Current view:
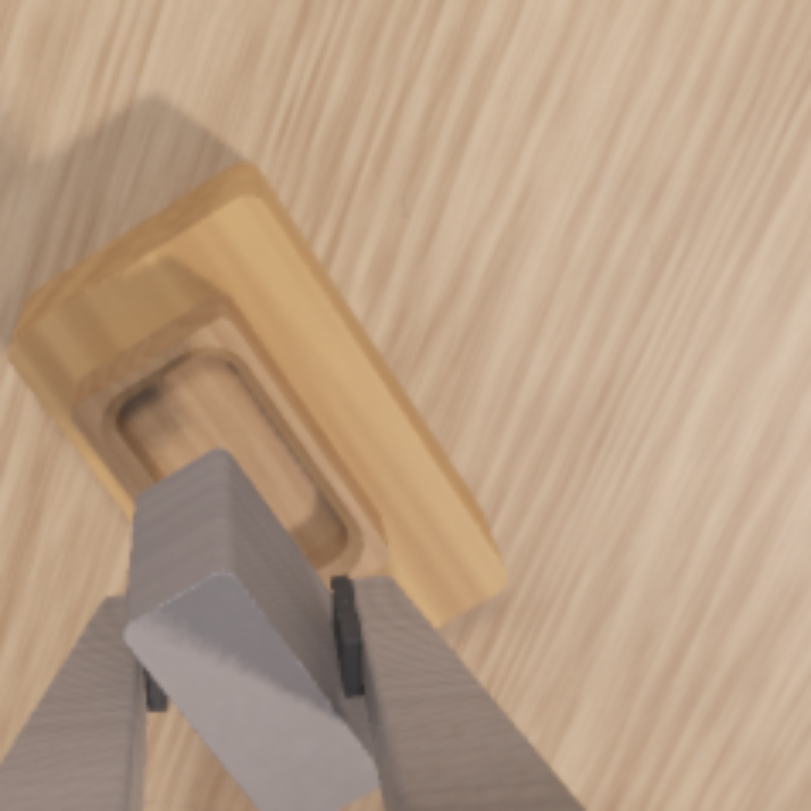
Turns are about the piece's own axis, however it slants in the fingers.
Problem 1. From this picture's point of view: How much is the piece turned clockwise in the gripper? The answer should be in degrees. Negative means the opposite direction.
-29.4

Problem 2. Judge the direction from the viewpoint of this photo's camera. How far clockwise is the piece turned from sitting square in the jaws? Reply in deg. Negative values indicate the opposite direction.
-29.4

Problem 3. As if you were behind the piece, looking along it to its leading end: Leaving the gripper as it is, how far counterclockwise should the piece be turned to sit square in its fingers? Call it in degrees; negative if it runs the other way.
-29.4

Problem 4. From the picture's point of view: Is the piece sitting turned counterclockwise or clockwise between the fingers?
Counterclockwise
